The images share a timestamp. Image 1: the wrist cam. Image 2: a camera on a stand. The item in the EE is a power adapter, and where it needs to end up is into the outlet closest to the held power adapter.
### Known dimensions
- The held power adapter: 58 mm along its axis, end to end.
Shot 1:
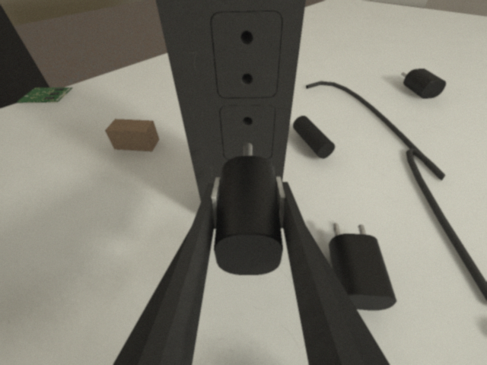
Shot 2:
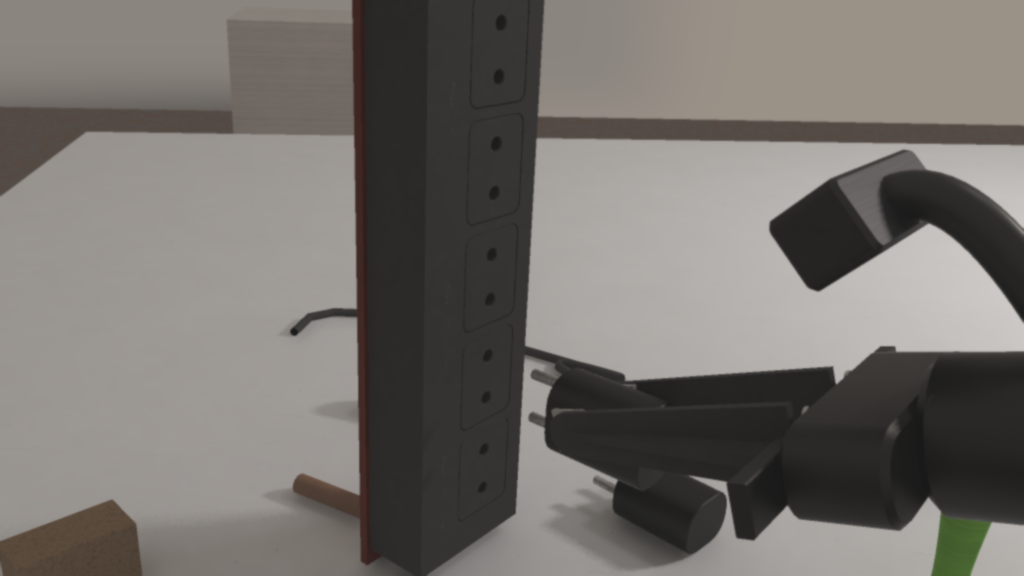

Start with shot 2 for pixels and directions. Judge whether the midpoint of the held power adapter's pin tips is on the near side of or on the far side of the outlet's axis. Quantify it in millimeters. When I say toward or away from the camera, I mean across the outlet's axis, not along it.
0.2 mm to the near side
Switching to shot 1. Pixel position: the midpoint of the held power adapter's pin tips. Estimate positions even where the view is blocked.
(248, 159)
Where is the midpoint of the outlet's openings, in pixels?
(247, 135)
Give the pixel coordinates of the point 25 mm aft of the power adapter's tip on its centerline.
(248, 193)
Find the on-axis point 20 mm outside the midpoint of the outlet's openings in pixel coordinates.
(247, 156)
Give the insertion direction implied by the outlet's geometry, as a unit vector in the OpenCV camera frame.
[0.00, -0.72, 0.70]
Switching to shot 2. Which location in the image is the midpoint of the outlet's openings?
(487, 377)
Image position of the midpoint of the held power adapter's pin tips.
(531, 395)
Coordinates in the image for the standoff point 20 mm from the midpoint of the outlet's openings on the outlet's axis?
(525, 393)
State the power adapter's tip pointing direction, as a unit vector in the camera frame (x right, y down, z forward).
[-0.77, -0.26, 0.58]
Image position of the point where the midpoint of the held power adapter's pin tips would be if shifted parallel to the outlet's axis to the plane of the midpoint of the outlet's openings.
(487, 376)
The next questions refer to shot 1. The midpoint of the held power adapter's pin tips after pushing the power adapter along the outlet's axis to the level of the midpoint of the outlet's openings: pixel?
(247, 134)
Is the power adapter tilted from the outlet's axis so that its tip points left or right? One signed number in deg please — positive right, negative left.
0
